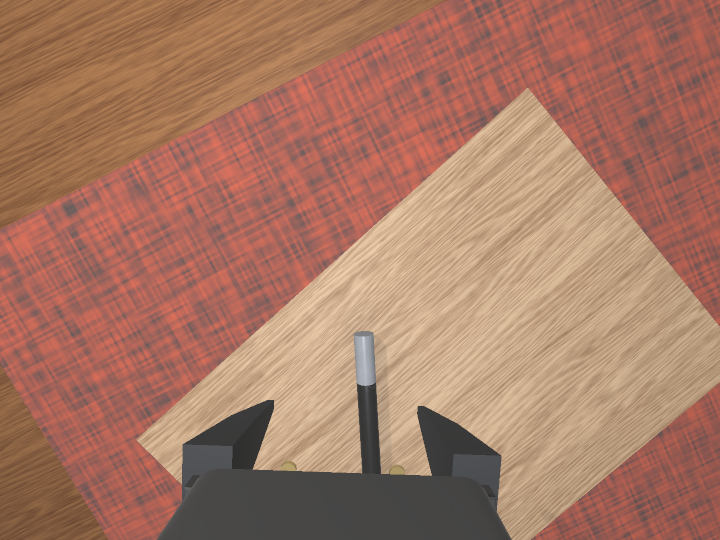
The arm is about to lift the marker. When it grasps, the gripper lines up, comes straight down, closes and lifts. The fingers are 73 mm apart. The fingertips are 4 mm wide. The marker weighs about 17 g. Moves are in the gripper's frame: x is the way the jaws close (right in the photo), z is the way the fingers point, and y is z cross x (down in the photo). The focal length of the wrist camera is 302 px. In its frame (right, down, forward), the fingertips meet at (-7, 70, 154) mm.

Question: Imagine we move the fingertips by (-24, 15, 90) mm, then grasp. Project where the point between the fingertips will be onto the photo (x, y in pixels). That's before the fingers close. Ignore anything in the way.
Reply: (318, 365)

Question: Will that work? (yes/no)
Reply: no
